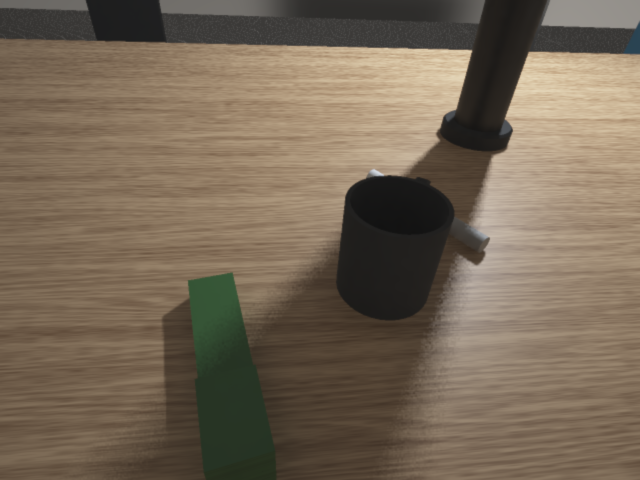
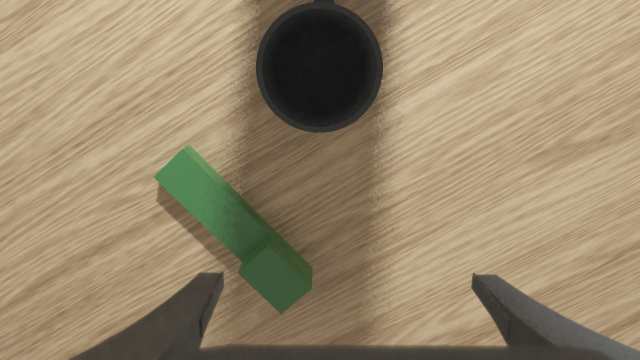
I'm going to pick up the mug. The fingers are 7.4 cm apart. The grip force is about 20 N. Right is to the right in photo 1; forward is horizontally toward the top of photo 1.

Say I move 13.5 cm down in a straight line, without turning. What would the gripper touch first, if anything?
Nothing
